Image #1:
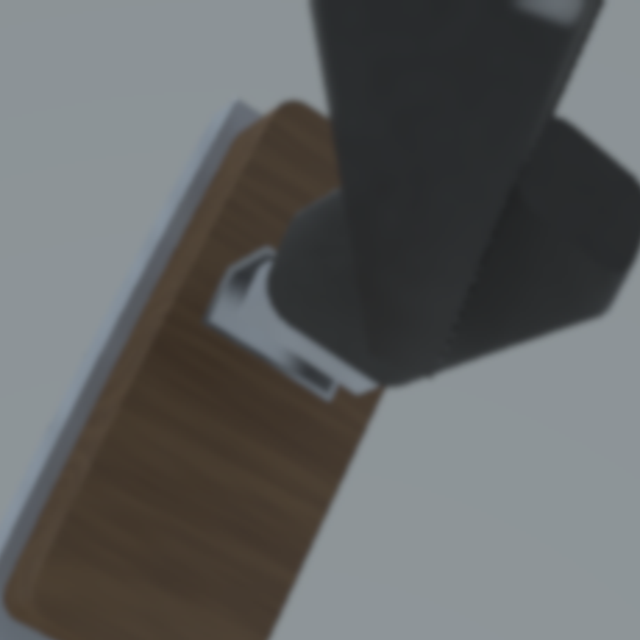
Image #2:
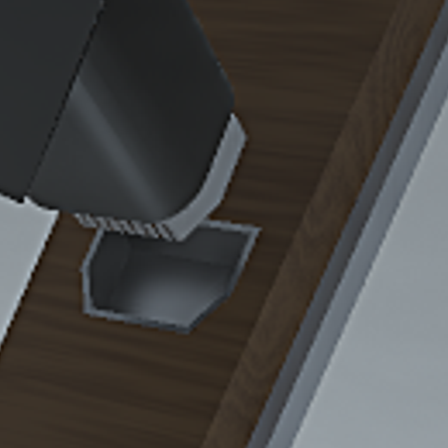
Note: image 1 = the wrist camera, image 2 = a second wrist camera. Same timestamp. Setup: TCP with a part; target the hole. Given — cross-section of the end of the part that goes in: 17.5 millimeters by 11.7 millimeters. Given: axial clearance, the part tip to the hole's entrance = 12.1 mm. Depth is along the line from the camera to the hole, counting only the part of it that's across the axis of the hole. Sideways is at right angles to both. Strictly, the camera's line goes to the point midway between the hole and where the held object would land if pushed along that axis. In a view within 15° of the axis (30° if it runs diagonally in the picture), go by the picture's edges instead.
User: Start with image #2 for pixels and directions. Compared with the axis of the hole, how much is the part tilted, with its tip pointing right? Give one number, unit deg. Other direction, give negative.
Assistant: 5
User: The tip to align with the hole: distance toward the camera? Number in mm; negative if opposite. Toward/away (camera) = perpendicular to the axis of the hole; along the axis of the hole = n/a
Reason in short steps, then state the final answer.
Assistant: Image #2: tip at (152, 182), hole at (159, 269)
Image #1: tip at (314, 315), hole at (288, 317)
Let g be the gap along the axis, d the offset away from image #2's camera, and s the offset to the right in image #2
s ≈ 3.4 mm
In image #2 it looks 8.3 mm out along the axis: 0.58 g + 0.81 d - 0.01 s = 8.3
In image #1 it looks 1.1 mm across the axis (down is positive): 0.99 d - 0.15 s = 1.1
Solving: g = 12.1 mm, d = 1.6 mm
Answer: 1.6
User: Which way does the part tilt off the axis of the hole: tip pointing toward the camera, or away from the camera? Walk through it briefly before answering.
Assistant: If it were straight, the part would be seen about 38° from end-on
It's seen about 36° from end-on
Its rear end leans 38 - 36 = 2° toward the camera, so its tip points away from the camera
Answer: away
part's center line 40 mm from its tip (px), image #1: (532, 216)
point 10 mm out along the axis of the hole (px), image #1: (326, 300)
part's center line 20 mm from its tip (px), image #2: (85, 80)
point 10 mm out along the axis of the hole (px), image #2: (135, 221)
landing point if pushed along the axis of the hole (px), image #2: (180, 243)
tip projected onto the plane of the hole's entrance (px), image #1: (269, 335)
